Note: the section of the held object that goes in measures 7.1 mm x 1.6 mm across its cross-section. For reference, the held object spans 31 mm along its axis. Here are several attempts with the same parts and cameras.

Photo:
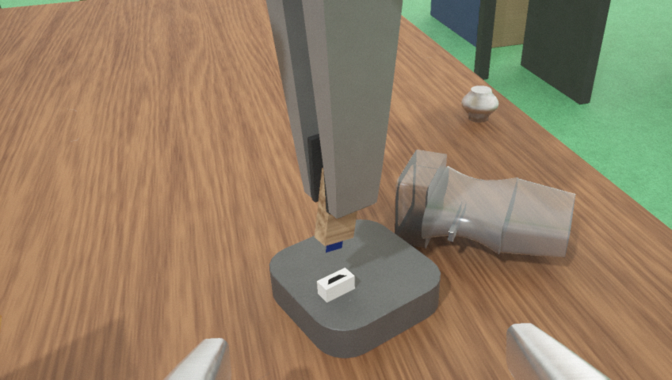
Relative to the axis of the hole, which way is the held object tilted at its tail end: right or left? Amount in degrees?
Right, 9 deg
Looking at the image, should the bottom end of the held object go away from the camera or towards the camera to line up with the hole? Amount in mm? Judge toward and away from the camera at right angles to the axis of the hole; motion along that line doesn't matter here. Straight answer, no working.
Towards, 2 mm
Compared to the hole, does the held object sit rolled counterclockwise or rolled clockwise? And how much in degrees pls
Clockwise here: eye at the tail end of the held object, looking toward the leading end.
Counterclockwise, 1 deg
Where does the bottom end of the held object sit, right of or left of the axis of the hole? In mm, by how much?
Left, 1 mm
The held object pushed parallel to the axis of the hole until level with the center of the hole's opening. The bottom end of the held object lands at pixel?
[333, 274]

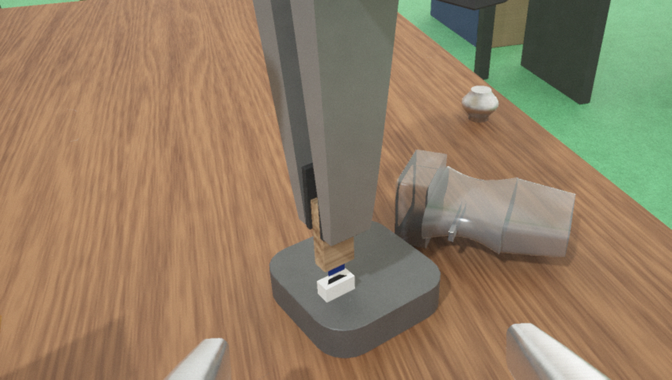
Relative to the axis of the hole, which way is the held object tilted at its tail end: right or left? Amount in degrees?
0 deg
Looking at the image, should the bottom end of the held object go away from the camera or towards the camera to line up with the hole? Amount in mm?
0 mm
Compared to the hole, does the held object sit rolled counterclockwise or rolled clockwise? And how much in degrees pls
0 deg
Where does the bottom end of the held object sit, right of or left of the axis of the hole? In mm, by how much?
0 mm
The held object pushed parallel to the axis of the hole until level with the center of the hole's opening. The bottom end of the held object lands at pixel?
[335, 278]

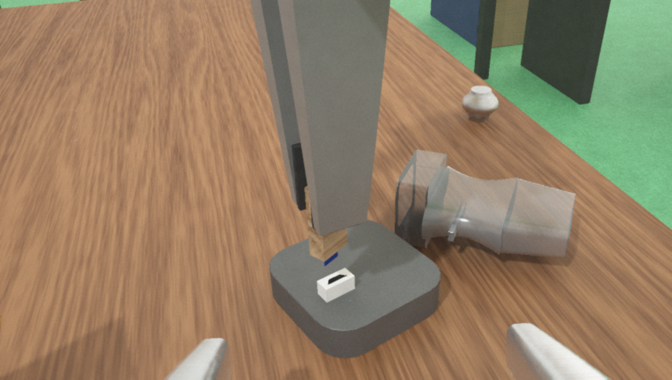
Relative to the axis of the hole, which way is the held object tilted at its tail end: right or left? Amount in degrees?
0 deg
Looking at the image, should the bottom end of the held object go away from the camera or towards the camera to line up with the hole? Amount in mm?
Away, 4 mm
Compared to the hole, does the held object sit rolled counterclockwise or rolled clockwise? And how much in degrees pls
Counterclockwise, 16 deg
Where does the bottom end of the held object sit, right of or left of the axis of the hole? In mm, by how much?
Left, 2 mm
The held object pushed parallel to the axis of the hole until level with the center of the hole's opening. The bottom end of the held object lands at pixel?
[331, 285]

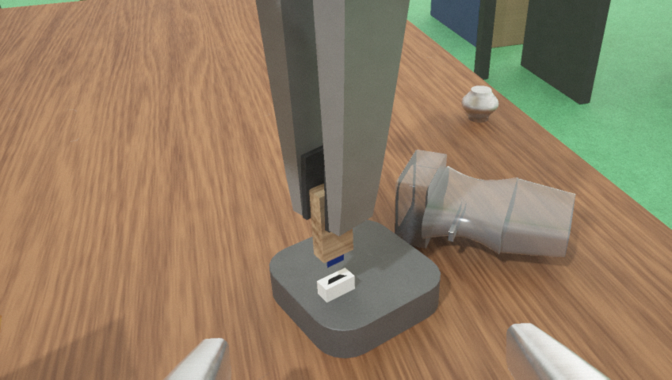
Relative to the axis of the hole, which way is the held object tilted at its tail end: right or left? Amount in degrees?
0 deg
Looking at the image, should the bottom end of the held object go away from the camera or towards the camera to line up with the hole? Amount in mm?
0 mm
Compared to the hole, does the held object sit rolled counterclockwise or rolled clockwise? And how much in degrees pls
0 deg
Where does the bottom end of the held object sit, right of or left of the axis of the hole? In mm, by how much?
0 mm
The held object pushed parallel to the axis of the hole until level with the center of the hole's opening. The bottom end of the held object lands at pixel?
[335, 279]

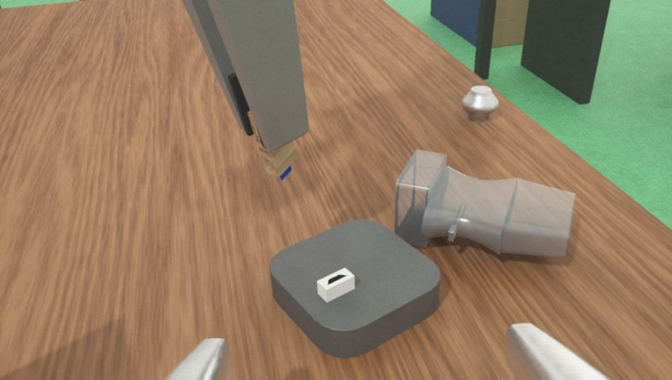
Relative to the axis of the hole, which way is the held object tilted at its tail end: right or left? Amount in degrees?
Left, 8 deg
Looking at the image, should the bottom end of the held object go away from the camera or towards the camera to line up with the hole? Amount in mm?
Towards, 31 mm
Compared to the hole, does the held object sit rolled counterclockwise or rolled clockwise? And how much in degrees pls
Counterclockwise, 24 deg
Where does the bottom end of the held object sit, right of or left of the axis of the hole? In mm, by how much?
Left, 16 mm
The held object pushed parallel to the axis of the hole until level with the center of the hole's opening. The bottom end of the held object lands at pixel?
[290, 230]

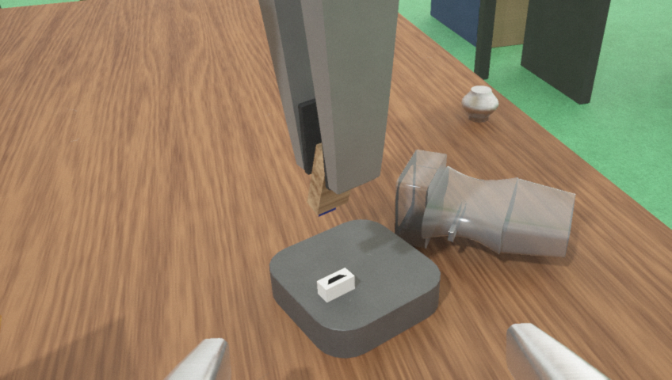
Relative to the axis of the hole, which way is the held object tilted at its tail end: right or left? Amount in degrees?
Right, 10 deg
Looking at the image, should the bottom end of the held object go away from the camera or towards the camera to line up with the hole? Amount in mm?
Towards, 4 mm
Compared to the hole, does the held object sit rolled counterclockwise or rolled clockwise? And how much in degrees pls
0 deg
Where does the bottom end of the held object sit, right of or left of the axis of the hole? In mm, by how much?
Left, 2 mm
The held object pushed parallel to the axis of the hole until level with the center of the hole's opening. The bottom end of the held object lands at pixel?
[329, 271]

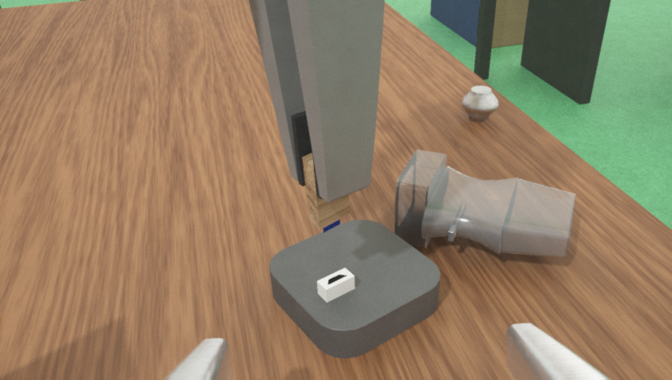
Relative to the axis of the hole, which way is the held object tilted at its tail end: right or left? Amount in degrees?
Left, 1 deg
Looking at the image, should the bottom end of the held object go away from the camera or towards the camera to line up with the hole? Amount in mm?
Towards, 2 mm
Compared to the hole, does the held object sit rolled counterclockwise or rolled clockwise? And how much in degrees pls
0 deg
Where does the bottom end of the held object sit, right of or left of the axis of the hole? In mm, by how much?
Left, 1 mm
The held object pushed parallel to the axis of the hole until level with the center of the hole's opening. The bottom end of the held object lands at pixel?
[333, 275]

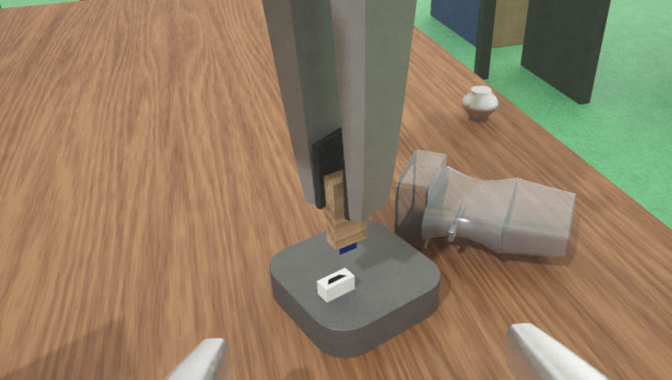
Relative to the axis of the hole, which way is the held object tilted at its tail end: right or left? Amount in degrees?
0 deg
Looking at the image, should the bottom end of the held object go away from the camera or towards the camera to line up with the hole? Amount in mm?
Towards, 2 mm
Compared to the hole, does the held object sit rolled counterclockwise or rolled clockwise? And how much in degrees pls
Clockwise, 4 deg
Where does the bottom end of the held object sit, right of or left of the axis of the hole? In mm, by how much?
Right, 4 mm
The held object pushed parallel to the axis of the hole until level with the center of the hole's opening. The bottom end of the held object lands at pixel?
[347, 274]
